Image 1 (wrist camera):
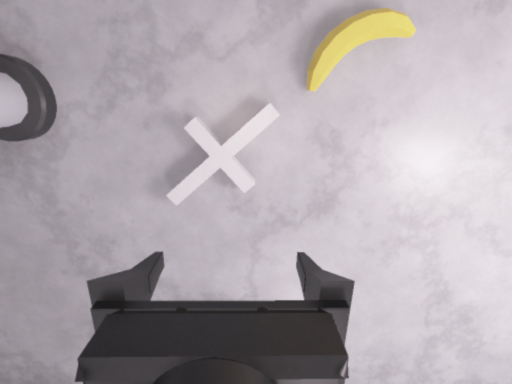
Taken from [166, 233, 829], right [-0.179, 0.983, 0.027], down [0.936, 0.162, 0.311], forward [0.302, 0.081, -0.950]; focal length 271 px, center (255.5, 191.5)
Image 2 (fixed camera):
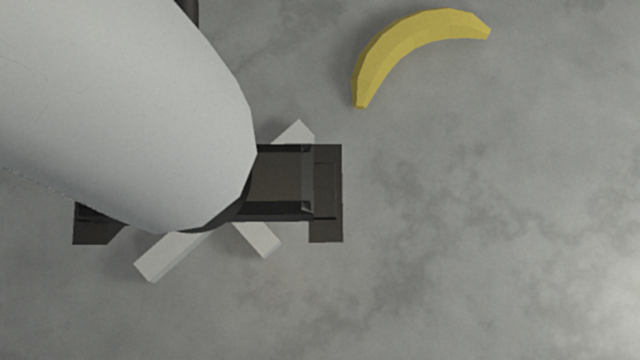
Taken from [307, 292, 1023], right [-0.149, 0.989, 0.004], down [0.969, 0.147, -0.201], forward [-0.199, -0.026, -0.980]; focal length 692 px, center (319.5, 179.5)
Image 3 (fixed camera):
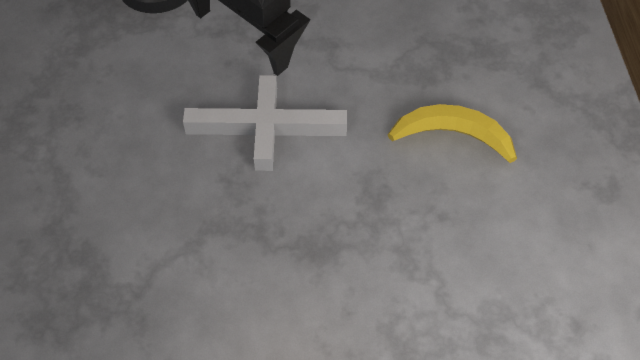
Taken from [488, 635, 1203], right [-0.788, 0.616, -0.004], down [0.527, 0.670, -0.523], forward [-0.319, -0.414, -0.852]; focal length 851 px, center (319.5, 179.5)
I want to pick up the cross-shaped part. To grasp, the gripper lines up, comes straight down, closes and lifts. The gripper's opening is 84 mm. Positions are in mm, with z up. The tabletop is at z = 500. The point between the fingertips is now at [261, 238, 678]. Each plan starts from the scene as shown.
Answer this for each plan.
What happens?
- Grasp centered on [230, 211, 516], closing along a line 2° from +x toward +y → It's held firmly, and lifts cleanly.
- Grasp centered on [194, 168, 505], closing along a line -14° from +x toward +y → It slips out as the fingers close.
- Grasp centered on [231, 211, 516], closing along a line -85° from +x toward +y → It's held firmly, and lifts cleanly.
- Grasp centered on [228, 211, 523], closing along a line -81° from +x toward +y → The fingers miss it, and close on air.
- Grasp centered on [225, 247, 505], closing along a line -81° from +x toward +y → A finger hits the cross-shaped part on the way in.
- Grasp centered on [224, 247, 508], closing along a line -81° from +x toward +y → A finger hits the cross-shaped part on the way in.
